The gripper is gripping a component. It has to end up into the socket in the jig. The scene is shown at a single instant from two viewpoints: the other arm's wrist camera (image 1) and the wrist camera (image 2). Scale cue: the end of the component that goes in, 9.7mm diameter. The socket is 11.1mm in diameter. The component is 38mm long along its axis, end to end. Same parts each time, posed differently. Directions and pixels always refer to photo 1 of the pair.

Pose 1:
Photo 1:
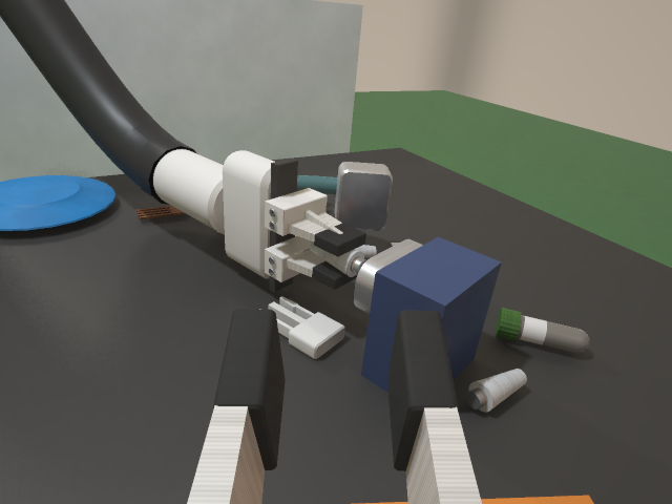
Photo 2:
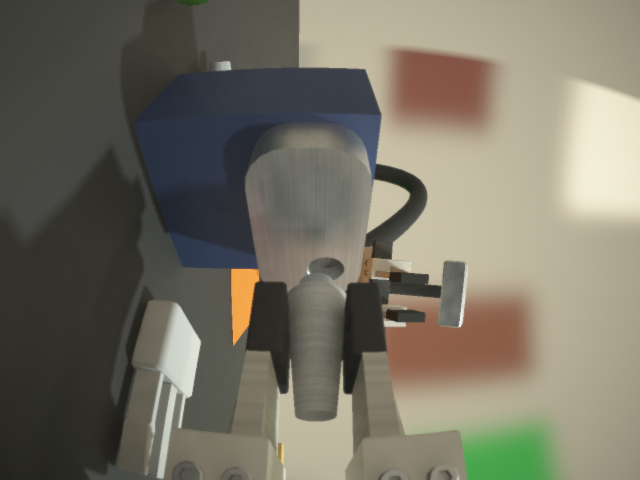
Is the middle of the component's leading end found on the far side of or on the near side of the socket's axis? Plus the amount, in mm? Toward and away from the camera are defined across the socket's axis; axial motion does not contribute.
far side, 5.9 mm
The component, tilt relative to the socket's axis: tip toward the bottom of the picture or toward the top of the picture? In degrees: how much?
0°
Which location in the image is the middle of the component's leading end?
(362, 267)
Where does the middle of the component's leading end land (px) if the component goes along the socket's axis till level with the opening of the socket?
(376, 274)
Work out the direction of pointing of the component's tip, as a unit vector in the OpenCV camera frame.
[0.75, 0.37, -0.55]
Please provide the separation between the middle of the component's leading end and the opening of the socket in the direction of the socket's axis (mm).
9.5 mm

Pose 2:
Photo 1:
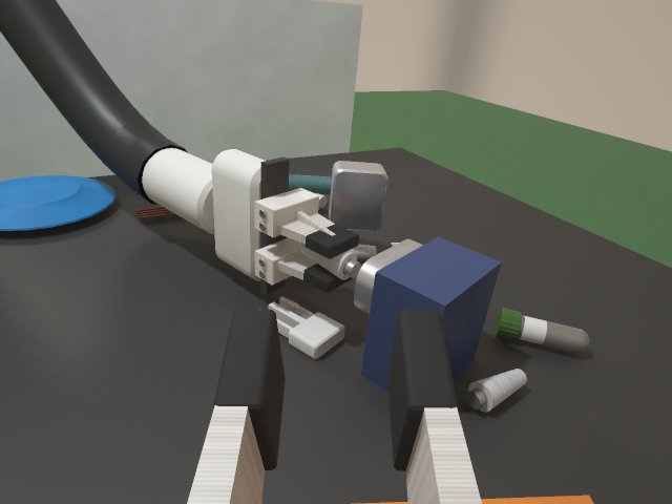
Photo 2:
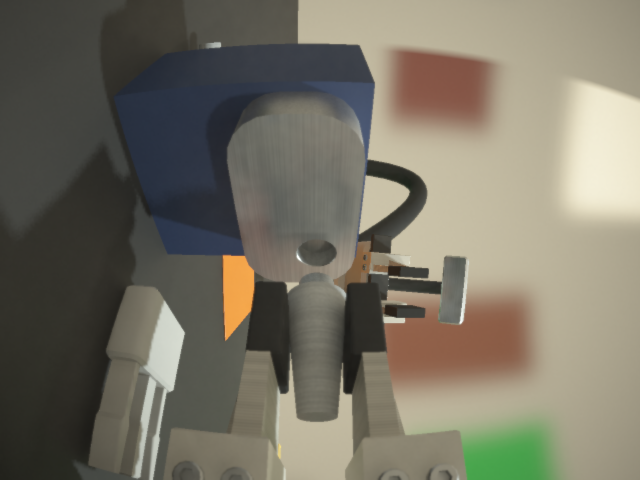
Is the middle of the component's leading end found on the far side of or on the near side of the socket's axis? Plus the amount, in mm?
near side, 3.1 mm
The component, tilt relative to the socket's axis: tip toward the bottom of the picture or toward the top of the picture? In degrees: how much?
0°
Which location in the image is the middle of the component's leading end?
(356, 270)
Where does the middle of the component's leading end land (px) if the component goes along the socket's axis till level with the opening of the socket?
(366, 275)
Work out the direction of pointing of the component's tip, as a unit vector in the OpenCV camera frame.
[0.77, 0.37, -0.52]
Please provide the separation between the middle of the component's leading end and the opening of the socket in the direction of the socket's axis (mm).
7.5 mm

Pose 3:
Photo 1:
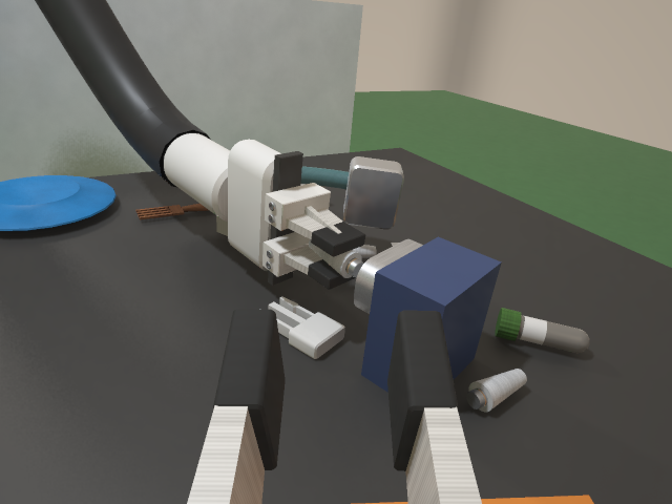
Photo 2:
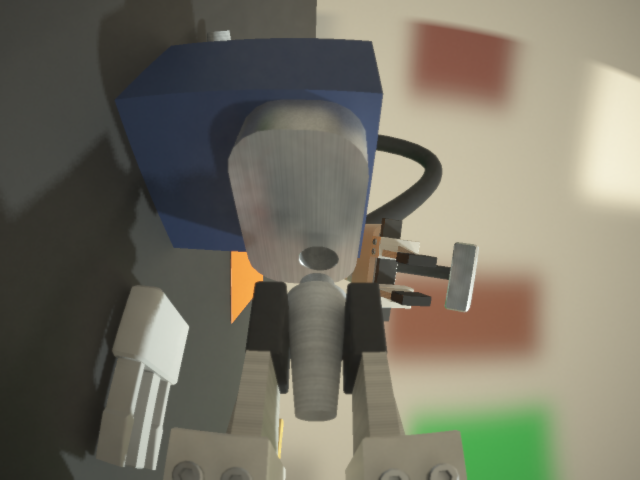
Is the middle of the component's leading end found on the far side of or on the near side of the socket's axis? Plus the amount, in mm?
near side, 1.6 mm
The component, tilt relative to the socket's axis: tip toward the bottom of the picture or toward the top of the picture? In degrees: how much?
down, 5°
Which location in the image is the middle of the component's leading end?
(358, 270)
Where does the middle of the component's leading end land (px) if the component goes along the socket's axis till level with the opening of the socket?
(368, 275)
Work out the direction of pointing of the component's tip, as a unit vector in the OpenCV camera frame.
[0.69, 0.44, -0.58]
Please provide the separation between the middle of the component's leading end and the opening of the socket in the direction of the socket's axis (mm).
7.0 mm

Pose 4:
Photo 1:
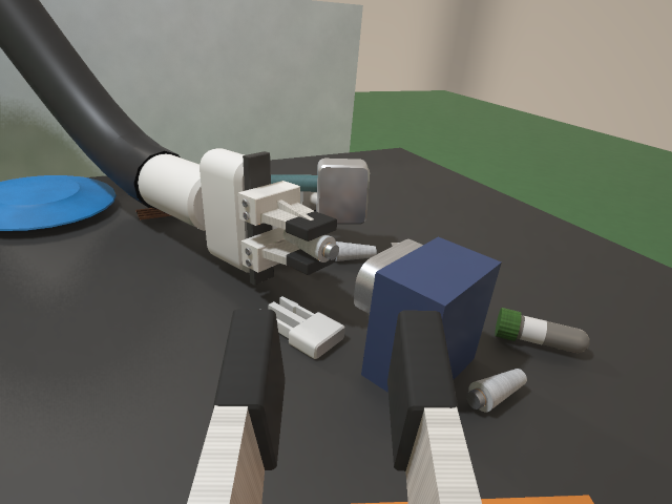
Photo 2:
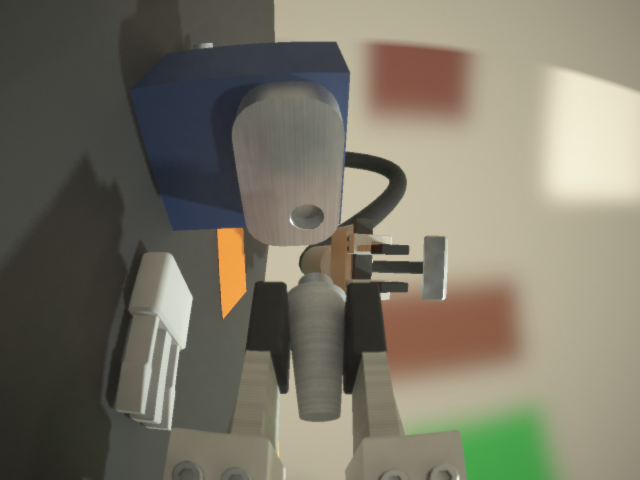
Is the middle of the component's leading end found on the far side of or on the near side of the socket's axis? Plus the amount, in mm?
far side, 0.1 mm
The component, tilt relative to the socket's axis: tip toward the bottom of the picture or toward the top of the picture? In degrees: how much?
up, 2°
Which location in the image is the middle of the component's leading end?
(334, 252)
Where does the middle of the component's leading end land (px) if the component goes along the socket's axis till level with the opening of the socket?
(372, 271)
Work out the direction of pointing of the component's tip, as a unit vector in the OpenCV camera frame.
[0.77, 0.33, -0.54]
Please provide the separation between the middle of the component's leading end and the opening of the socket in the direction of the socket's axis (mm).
27.9 mm

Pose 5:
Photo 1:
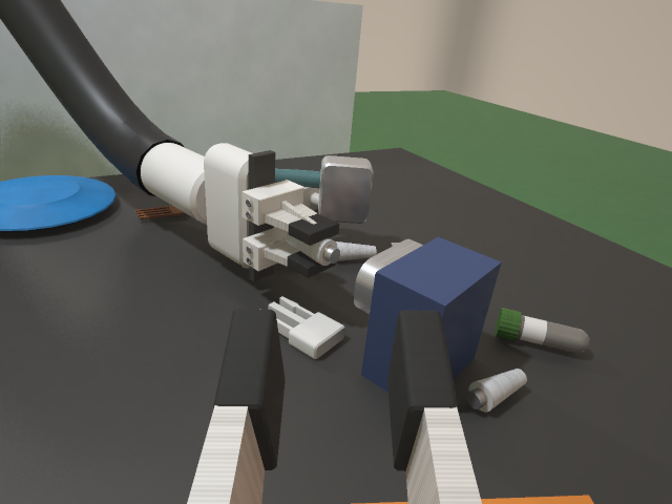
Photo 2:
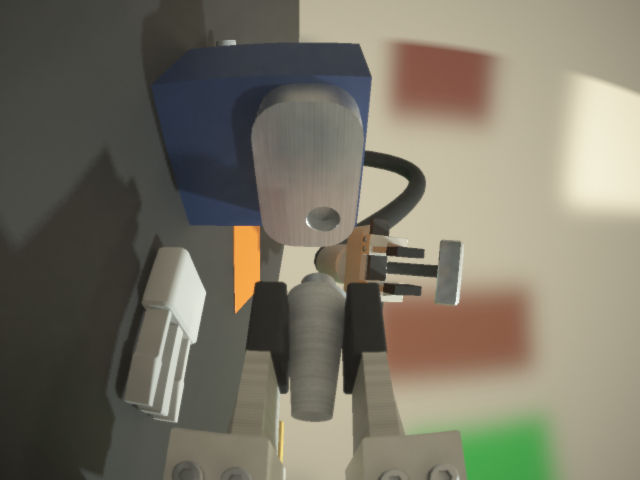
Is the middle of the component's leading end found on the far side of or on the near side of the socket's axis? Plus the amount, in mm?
far side, 2.4 mm
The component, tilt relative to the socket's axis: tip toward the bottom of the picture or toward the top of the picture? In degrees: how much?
up, 2°
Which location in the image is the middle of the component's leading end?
(335, 256)
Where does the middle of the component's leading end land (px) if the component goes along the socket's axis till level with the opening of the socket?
(372, 274)
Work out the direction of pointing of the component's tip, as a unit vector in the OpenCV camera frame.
[0.76, 0.34, -0.56]
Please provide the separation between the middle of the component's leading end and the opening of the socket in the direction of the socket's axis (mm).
27.8 mm

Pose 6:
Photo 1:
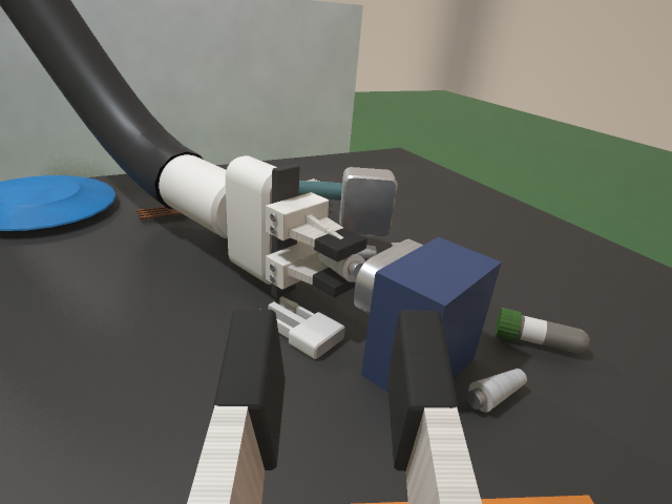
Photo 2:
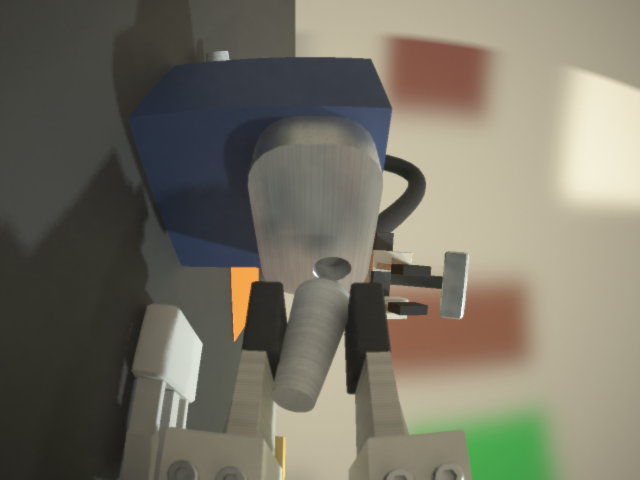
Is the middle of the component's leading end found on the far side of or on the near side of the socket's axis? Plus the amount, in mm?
far side, 0.9 mm
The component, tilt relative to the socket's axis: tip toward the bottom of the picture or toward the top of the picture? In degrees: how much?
up, 1°
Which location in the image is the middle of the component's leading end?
(360, 271)
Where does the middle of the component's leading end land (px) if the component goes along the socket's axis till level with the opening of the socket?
(370, 276)
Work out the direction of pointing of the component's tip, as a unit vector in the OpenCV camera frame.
[0.55, 0.24, -0.80]
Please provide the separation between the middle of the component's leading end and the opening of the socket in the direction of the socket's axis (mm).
7.3 mm
